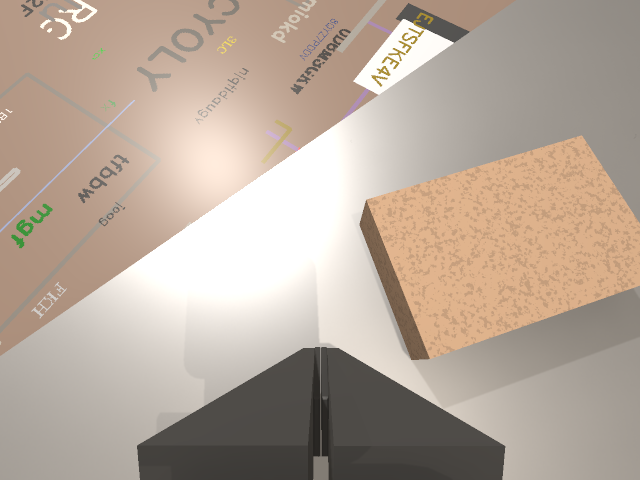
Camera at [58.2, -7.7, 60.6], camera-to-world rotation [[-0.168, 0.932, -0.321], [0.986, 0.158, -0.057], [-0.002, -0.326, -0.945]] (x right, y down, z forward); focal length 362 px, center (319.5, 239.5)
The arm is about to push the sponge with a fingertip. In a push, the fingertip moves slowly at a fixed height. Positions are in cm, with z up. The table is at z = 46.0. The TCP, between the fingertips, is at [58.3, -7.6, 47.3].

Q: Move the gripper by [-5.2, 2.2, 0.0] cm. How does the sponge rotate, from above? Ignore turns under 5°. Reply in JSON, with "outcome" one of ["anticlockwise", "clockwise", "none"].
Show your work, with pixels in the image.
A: The push goes from [320, 370] to [397, 239].
In the image, it goes mostly up.
The center of mass is at [497, 246].
The push's line passes left of the center of mass.
Pushing up, left of the center of mass, turns it clockwise.
Answer: {"outcome": "clockwise"}

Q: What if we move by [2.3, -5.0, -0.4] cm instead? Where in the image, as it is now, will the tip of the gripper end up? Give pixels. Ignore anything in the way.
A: [166, 414]
